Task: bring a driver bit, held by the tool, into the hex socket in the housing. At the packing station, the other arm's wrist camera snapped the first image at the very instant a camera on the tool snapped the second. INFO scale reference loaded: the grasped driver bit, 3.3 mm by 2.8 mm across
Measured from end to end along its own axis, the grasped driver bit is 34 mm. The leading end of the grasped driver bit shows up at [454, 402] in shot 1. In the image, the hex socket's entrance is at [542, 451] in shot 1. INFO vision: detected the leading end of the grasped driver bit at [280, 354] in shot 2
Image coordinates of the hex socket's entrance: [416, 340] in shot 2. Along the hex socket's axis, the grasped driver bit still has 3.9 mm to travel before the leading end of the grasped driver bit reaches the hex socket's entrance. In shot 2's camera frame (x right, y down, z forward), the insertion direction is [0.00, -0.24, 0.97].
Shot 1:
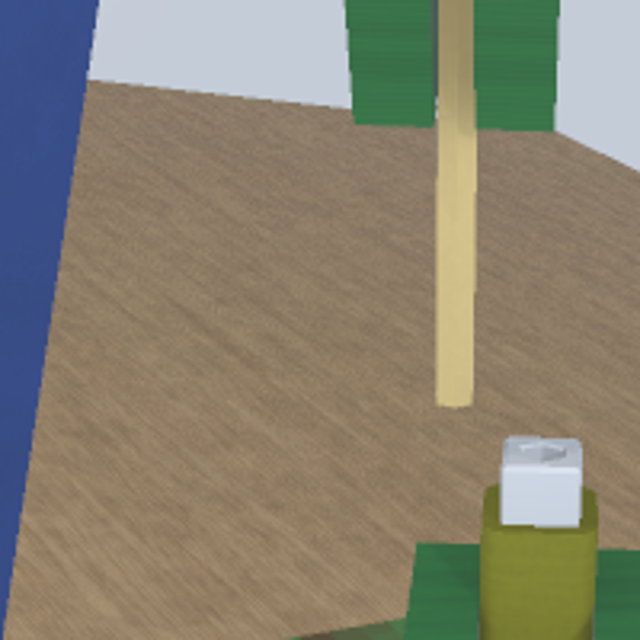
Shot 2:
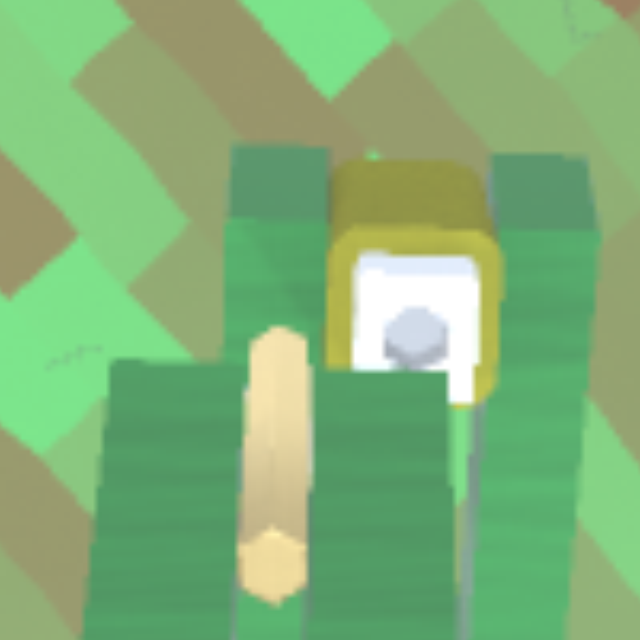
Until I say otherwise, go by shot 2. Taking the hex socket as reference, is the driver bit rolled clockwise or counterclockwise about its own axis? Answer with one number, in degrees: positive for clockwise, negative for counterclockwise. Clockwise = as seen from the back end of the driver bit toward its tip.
-5

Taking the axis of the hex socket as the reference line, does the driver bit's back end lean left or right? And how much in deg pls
0 degrees

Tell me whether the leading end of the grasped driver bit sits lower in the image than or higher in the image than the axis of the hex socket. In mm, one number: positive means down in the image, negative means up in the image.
0

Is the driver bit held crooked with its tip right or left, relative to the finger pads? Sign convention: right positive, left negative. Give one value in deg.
0

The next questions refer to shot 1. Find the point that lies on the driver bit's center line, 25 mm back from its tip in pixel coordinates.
[457, 76]

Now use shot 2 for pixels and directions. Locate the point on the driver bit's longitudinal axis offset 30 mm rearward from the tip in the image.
[273, 537]

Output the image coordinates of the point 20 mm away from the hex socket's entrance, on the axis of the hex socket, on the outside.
[431, 449]

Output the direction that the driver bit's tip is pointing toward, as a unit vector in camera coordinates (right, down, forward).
[0.00, -0.24, 0.97]

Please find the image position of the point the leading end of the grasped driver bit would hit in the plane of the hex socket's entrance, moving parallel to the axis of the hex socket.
[281, 335]

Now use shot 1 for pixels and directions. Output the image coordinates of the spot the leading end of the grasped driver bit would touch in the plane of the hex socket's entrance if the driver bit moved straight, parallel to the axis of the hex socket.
[453, 448]

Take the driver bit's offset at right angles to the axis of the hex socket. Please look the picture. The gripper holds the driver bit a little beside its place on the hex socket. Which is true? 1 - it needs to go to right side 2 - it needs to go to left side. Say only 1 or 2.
1

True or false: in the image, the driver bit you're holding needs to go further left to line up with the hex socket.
False
